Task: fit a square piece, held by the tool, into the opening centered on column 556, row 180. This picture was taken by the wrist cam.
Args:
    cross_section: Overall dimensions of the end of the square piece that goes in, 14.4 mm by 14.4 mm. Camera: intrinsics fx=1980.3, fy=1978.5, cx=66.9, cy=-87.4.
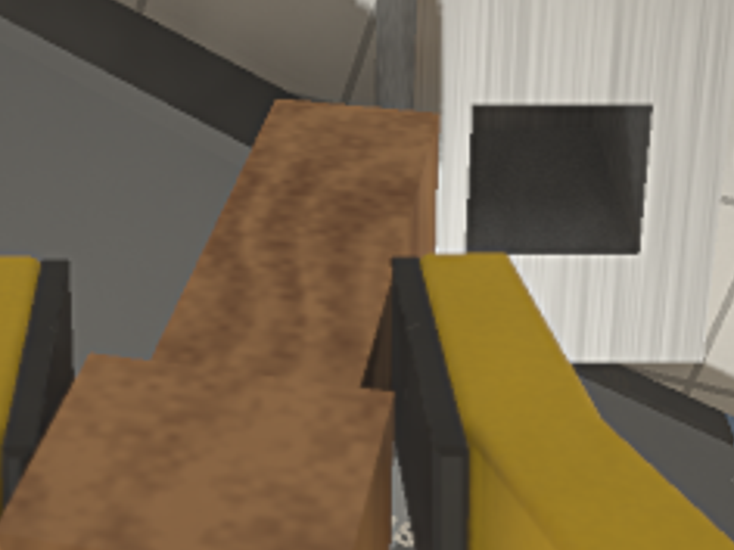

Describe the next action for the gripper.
Tilt the square piece's rear end 12 deg right and 8 deg away from the camera, pivoting on its tip. Move the square piece 17.2 mm right and 6.5 mm away from the camera. Then push it straight in.

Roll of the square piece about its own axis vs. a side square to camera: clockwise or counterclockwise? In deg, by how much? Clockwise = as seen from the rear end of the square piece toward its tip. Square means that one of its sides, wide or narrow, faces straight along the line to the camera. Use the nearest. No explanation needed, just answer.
counterclockwise, 17 deg
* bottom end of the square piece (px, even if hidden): (357,176)
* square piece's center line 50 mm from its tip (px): (238,507)
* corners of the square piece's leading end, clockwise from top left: (285,103), (432,116), (428,248), (285,233)
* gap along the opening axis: 3.2 mm
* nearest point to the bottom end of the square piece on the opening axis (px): (562,199)
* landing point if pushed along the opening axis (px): (354,157)
